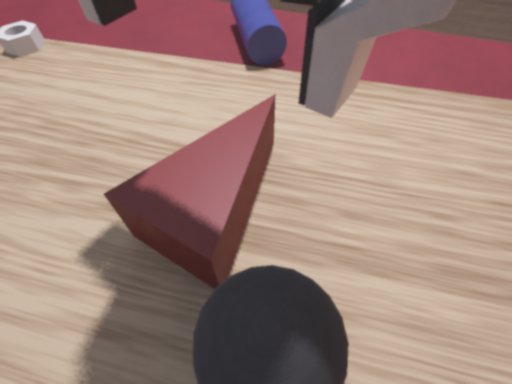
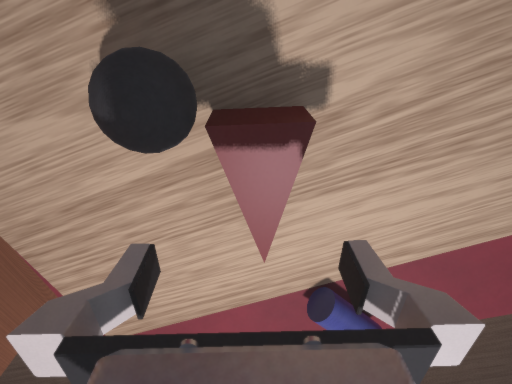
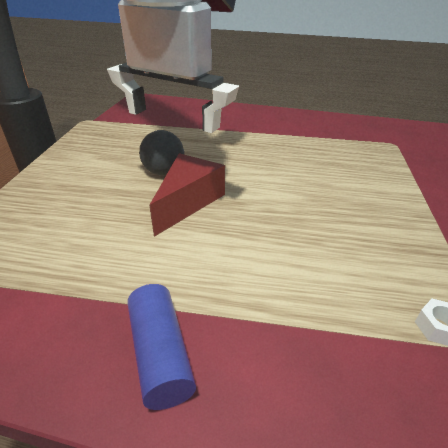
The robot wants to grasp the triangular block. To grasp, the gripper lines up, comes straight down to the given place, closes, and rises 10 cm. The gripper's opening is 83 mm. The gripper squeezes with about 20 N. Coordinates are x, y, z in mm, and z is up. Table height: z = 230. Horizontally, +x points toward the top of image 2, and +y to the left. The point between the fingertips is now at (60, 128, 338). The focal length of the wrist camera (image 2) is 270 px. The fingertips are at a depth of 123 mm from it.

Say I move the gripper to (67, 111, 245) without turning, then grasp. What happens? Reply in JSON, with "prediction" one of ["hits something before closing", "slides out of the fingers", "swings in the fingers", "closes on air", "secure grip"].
{"prediction": "secure grip"}

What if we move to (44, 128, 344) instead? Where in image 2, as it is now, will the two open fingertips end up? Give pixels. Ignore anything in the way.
(160, 292) and (339, 289)

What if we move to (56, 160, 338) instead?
(88, 265) and (270, 262)
